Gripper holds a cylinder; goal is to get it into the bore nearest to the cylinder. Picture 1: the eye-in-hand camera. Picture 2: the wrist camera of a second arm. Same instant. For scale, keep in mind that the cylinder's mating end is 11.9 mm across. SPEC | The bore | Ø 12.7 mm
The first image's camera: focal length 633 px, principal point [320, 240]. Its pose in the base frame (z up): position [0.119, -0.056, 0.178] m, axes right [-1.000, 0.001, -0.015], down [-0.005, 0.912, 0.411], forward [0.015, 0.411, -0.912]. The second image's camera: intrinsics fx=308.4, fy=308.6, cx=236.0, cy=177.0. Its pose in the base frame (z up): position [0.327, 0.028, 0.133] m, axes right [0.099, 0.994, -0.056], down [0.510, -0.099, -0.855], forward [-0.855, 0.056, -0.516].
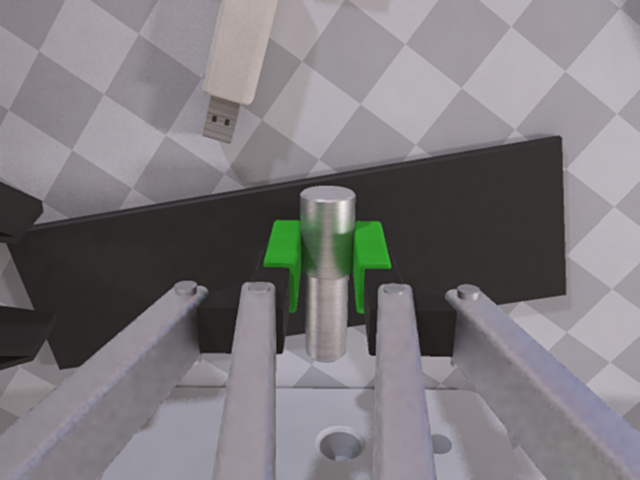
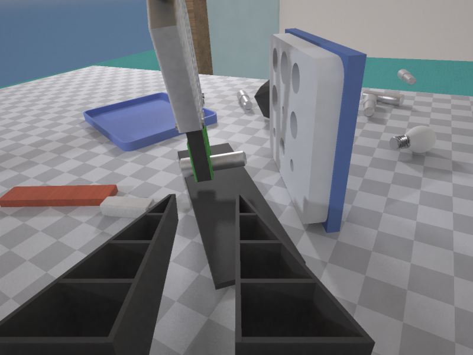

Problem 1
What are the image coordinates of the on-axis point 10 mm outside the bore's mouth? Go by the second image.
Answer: [269, 148]

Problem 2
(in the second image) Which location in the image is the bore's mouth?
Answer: [282, 147]

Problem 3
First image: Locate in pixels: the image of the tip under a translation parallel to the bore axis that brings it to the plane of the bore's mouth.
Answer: [325, 433]

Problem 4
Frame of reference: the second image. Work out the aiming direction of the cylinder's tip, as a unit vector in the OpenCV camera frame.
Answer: [0.99, -0.16, 0.01]

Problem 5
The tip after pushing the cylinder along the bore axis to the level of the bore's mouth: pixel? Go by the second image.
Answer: [283, 154]

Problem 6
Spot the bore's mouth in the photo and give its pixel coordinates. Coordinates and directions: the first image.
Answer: [340, 442]

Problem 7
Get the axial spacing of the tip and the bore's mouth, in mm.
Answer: 29.0

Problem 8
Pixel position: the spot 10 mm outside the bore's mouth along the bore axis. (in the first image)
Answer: [340, 416]

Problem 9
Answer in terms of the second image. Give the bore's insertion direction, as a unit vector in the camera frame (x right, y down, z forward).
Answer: [0.99, -0.10, 0.06]

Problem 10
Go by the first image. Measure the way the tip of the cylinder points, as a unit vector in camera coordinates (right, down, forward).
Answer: [-0.01, 0.94, 0.34]

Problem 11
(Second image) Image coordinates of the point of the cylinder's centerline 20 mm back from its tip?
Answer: [220, 162]

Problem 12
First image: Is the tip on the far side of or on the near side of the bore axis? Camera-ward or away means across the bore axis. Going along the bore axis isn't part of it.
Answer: Far side

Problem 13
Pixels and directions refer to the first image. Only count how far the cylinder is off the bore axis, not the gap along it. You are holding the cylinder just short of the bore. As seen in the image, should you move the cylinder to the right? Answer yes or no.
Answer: Yes

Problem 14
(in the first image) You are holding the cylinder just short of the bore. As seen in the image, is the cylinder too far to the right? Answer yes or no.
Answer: No

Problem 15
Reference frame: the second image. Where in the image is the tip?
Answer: [246, 157]

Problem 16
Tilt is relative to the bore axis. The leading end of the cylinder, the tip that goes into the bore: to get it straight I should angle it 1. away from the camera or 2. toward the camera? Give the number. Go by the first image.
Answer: 1

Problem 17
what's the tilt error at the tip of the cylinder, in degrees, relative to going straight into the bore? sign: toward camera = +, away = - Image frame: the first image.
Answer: +4°

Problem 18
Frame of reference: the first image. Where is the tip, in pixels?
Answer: [325, 355]

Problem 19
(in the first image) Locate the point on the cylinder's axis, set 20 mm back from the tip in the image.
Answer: [326, 293]
